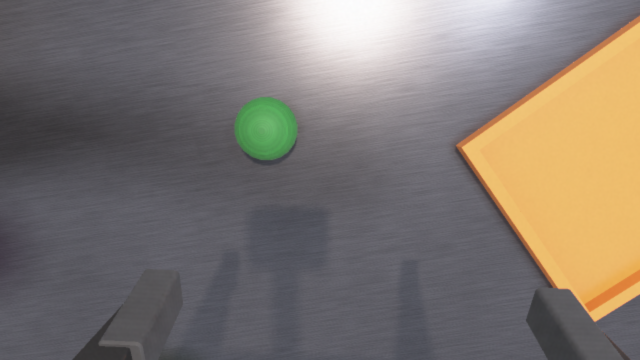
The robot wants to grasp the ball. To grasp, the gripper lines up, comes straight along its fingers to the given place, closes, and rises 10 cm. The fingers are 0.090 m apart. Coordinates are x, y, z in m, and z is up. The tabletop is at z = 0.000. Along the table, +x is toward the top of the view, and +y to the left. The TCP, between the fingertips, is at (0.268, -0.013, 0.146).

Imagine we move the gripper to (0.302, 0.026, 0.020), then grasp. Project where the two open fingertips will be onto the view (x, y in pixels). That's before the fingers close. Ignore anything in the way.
(182, 128) and (351, 135)

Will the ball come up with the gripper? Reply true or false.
true
